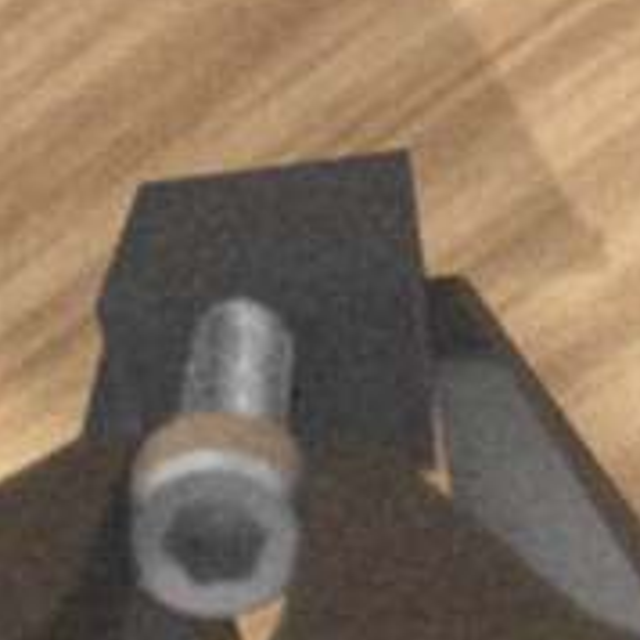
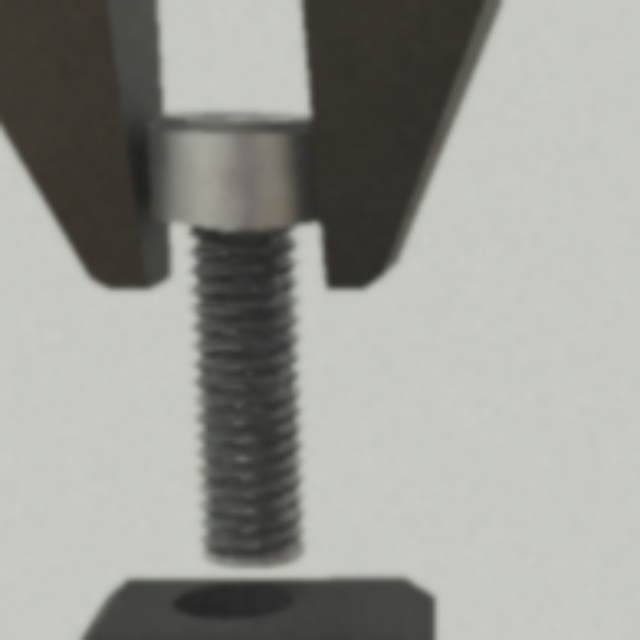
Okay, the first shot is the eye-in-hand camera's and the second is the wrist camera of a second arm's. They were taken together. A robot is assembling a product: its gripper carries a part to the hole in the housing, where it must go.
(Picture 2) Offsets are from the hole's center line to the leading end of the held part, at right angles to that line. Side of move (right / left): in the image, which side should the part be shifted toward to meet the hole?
Left
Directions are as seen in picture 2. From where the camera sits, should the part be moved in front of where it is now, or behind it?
in front
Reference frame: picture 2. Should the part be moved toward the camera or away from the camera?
toward the camera
